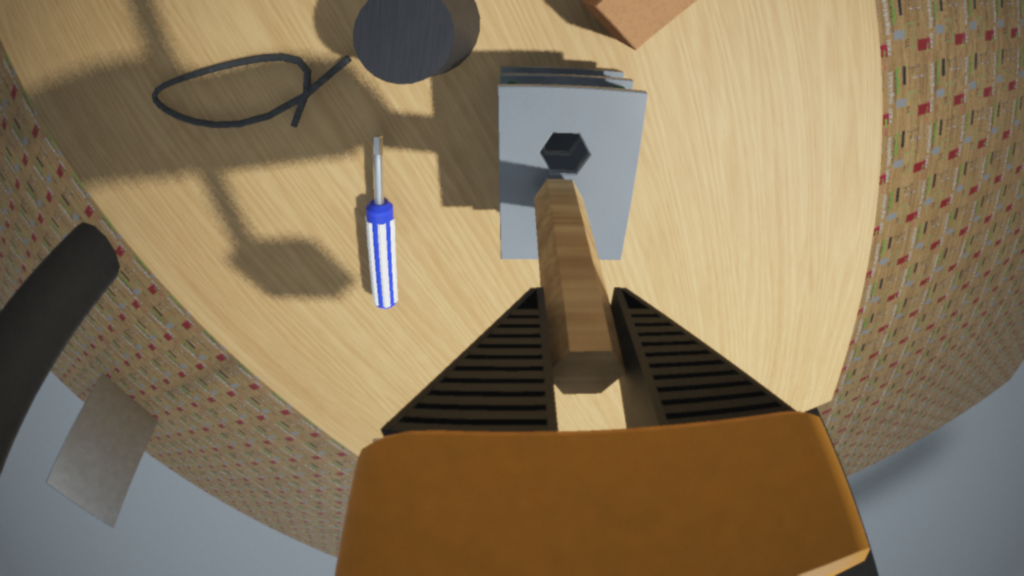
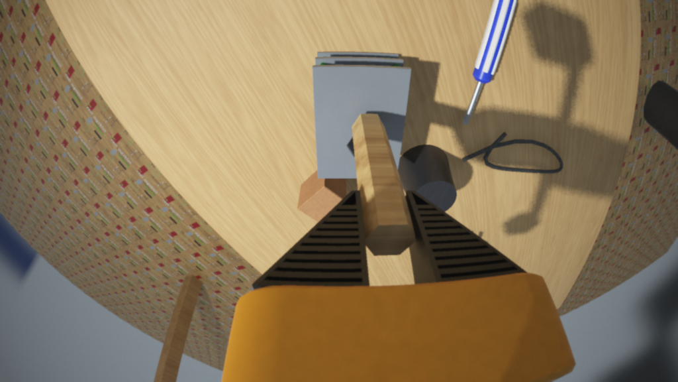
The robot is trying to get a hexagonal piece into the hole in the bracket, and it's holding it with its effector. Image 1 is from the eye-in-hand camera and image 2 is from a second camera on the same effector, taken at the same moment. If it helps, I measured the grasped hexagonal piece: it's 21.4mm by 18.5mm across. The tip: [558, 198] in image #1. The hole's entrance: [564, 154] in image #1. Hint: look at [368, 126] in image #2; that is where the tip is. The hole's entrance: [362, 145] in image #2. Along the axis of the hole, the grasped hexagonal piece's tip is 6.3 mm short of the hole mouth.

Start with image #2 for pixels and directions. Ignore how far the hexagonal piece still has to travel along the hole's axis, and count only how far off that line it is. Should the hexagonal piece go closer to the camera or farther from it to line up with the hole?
Farther

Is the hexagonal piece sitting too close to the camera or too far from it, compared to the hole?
Too close

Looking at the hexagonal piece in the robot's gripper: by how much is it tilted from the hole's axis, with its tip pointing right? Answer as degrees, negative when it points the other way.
-0.3

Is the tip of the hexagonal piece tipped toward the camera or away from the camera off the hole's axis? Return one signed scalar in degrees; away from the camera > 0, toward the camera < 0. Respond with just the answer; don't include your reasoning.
0.1

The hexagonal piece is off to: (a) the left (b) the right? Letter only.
b

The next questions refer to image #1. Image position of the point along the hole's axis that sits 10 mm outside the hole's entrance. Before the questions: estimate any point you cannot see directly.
[567, 163]

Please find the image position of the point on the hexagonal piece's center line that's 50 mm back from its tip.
[570, 269]

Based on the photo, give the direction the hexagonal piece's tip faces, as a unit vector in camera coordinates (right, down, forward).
[0.01, -0.65, 0.76]

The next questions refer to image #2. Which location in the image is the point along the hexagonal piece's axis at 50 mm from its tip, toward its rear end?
[377, 172]

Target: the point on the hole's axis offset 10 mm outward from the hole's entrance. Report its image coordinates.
[363, 153]

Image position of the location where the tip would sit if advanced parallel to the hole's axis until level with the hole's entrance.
[367, 122]

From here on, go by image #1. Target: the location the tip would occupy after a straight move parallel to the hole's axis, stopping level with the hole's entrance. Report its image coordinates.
[557, 191]

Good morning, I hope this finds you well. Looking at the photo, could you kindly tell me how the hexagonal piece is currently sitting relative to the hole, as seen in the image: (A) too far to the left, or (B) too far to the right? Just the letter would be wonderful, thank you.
A

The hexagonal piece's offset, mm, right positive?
-6.9 mm
